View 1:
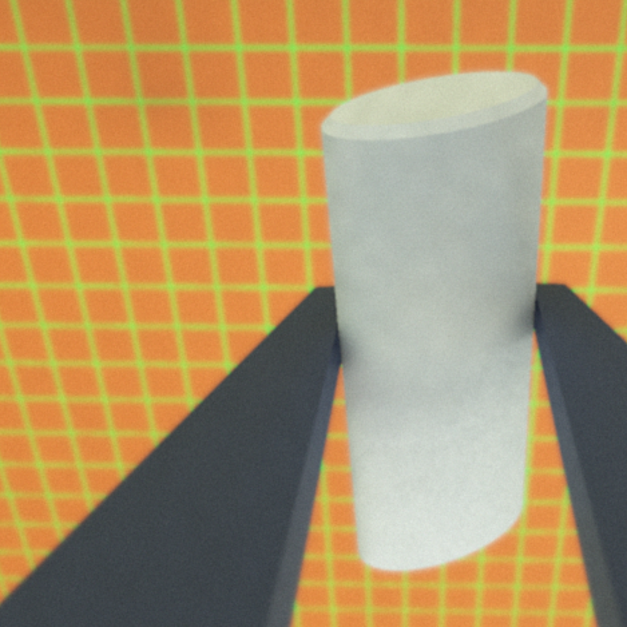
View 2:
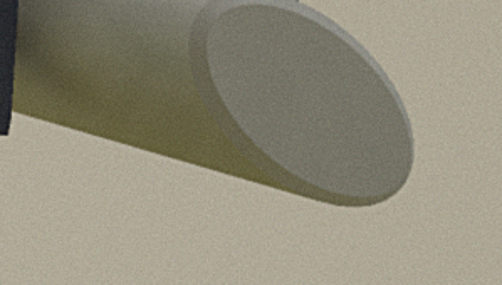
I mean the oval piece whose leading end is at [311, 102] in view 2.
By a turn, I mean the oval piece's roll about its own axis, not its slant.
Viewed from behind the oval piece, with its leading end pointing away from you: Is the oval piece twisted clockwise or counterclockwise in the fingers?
counterclockwise
